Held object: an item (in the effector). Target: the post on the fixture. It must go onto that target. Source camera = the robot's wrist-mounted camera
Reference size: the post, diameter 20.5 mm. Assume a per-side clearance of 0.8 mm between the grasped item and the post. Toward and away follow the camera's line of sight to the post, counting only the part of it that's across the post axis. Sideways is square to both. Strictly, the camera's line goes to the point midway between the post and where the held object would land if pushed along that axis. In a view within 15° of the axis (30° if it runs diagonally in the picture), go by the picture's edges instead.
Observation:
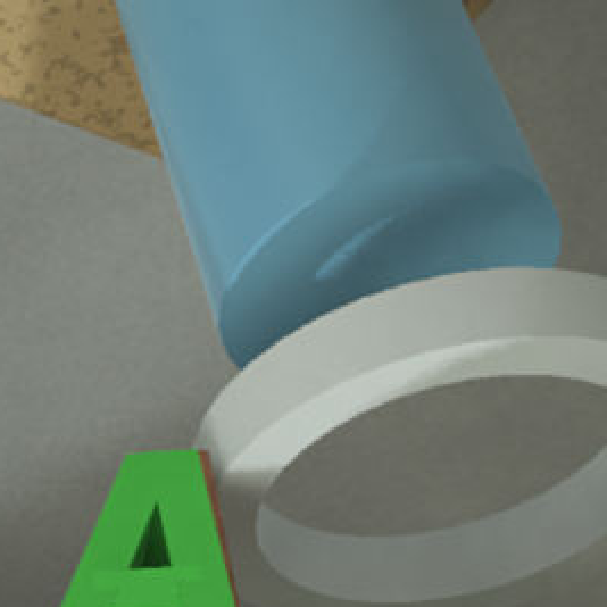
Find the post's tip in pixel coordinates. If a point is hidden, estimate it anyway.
[387, 286]

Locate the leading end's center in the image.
[435, 429]

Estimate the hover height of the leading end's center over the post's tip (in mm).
10.4

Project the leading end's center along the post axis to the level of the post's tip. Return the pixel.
[384, 295]

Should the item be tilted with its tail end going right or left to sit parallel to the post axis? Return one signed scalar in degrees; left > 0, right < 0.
-4

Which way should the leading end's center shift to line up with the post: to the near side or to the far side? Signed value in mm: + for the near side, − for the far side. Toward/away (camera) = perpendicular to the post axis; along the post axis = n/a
0.7

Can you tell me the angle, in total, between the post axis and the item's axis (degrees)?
4
